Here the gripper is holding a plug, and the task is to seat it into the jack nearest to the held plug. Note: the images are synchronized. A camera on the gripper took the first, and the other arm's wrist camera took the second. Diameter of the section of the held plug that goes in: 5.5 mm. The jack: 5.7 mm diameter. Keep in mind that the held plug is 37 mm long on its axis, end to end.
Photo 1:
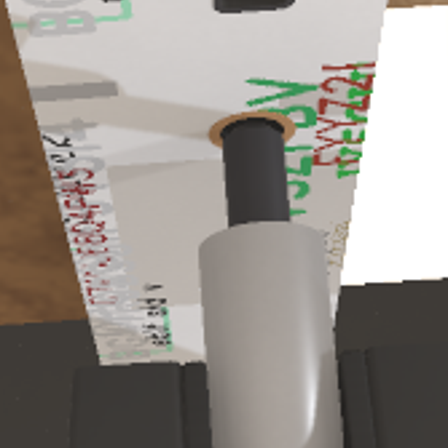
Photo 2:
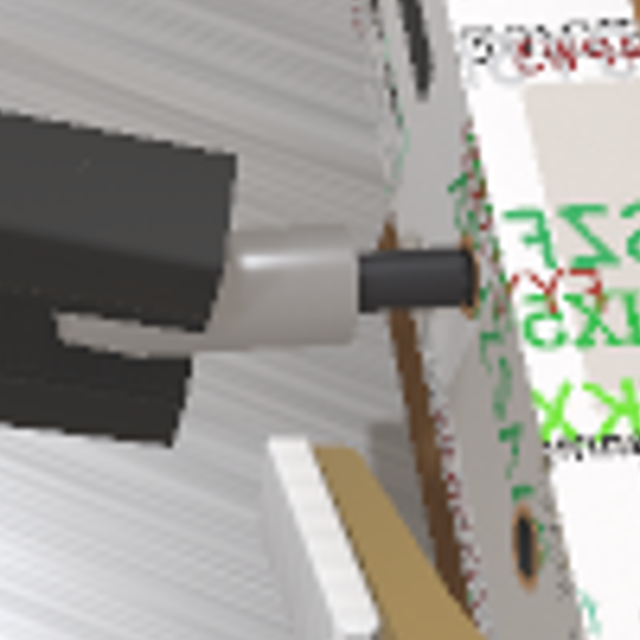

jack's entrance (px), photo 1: (252, 131)
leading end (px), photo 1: (252, 133)
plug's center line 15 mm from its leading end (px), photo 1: (264, 290)
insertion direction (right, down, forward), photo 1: [-0.06, -0.96, 0.28]
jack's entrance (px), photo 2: (467, 276)
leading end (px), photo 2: (466, 276)
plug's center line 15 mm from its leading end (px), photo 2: (299, 286)
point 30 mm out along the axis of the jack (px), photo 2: (134, 296)
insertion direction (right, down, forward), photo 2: [1.00, -0.06, -0.01]
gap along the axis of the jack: 0 mm
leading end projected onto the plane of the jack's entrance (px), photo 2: (467, 276)
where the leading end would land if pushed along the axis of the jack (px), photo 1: (252, 131)
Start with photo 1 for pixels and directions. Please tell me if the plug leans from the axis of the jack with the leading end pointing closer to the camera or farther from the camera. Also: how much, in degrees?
0°
